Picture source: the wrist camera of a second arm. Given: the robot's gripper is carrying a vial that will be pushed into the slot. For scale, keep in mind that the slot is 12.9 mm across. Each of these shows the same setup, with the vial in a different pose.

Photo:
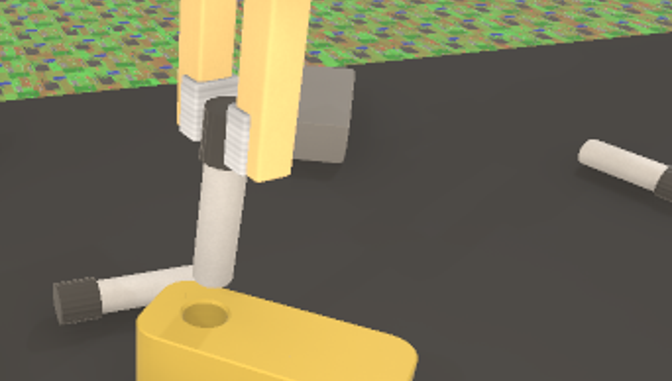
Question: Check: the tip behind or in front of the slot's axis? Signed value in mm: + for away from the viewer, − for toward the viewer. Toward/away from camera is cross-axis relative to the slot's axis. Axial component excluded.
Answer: 5.7
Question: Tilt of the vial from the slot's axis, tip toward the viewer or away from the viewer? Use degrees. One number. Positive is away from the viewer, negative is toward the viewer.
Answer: 1
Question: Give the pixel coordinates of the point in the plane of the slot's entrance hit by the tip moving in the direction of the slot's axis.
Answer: x=210, y=302

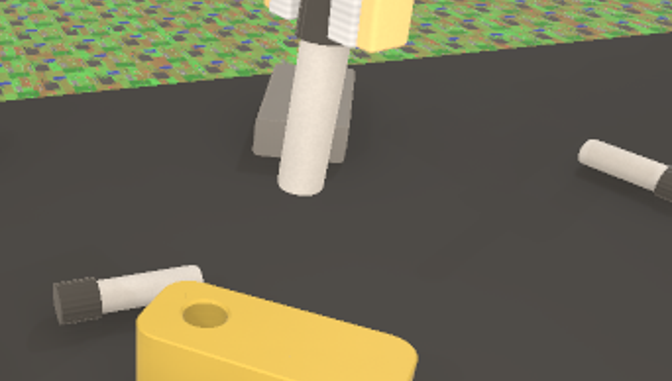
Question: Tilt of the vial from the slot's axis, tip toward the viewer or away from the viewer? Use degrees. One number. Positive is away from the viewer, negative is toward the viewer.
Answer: -2
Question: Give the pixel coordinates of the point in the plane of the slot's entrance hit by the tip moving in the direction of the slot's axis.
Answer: x=282, y=317

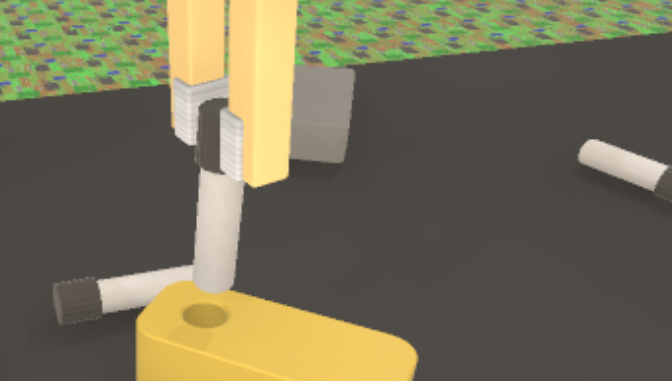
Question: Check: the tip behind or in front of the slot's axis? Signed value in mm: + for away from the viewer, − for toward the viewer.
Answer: 1.1
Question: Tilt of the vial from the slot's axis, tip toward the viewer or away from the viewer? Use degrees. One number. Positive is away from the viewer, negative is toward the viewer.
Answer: 1
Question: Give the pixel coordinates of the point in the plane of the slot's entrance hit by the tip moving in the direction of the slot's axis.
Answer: x=211, y=311

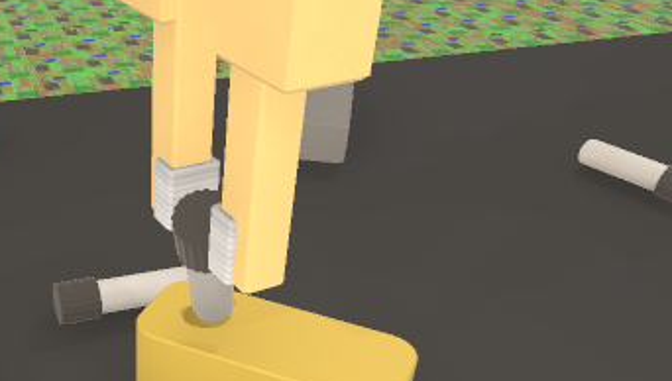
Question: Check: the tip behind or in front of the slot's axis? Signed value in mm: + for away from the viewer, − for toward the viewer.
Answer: -6.2
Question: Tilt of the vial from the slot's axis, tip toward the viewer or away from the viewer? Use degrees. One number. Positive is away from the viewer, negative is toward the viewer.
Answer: 34
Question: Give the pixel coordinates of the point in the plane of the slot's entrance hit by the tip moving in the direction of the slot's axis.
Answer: x=212, y=325

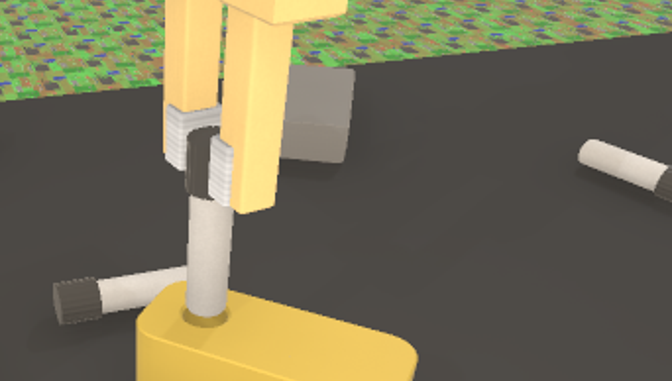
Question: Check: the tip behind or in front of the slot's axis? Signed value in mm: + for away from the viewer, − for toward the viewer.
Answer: 0.0
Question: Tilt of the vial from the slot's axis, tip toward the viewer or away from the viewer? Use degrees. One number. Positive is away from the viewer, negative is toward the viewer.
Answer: 0
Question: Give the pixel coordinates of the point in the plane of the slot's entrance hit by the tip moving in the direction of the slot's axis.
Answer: x=205, y=313

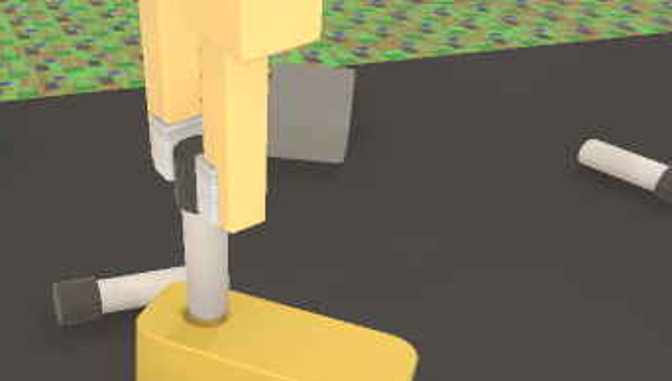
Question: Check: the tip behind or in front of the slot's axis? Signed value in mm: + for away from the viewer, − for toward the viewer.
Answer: -1.3
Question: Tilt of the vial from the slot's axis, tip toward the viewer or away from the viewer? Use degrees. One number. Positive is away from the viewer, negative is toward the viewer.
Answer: 7
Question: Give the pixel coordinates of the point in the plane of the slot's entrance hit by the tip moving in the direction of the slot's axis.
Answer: x=208, y=315
